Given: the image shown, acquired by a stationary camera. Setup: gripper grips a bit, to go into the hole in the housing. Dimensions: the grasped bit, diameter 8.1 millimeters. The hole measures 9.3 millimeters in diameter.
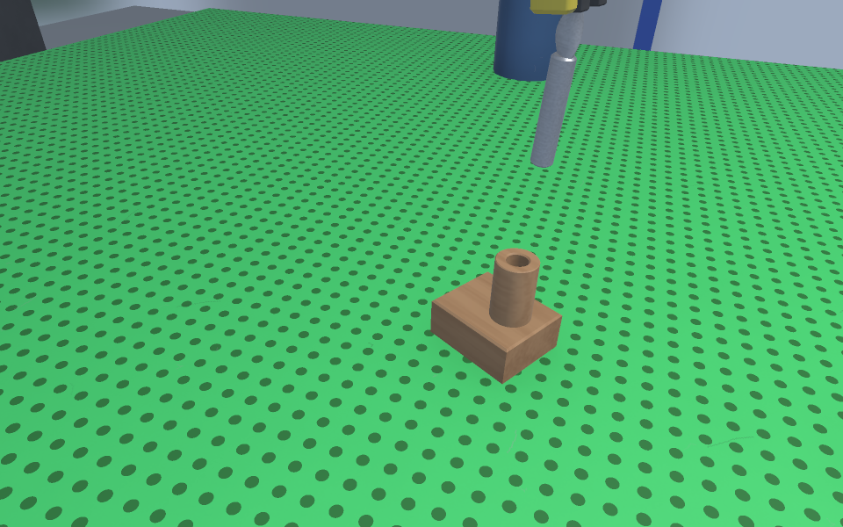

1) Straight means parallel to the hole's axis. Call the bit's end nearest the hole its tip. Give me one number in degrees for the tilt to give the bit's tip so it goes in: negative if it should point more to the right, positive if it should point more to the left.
-3°
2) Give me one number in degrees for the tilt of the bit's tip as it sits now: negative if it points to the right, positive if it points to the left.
+3°
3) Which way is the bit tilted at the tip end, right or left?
Left
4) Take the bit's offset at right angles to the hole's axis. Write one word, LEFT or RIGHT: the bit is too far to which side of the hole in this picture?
RIGHT
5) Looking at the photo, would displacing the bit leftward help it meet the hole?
Yes
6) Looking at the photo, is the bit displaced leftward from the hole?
No
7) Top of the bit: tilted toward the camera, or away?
Toward
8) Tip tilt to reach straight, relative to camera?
4° toward the camera.
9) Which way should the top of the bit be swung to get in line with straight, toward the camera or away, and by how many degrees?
Away from the camera, 4°
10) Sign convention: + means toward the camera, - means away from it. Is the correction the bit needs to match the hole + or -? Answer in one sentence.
The correction is -.
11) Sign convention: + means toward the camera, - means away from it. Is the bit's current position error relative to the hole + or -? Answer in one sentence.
The error is +.
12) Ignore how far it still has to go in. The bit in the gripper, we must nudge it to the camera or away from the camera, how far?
Away from the camera, 7 mm.
